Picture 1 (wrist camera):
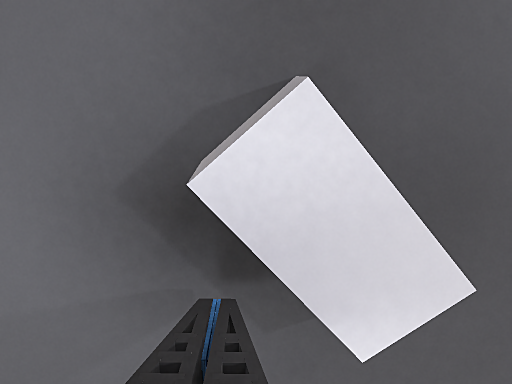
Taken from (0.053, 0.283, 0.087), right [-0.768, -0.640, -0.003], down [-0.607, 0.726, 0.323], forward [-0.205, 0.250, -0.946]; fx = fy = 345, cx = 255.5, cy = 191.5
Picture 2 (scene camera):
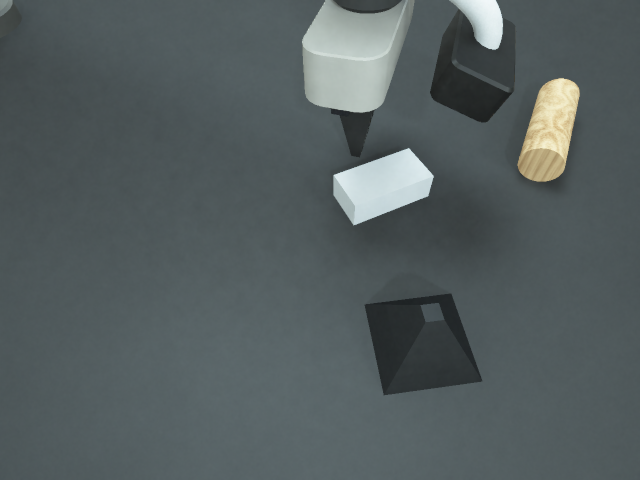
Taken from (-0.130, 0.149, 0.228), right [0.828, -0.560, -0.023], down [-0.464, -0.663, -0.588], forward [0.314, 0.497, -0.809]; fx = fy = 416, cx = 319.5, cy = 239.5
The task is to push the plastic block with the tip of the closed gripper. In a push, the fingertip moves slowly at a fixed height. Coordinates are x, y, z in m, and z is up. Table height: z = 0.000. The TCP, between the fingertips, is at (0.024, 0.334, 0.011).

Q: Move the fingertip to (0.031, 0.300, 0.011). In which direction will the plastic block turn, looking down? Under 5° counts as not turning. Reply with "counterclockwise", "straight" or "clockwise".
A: clockwise
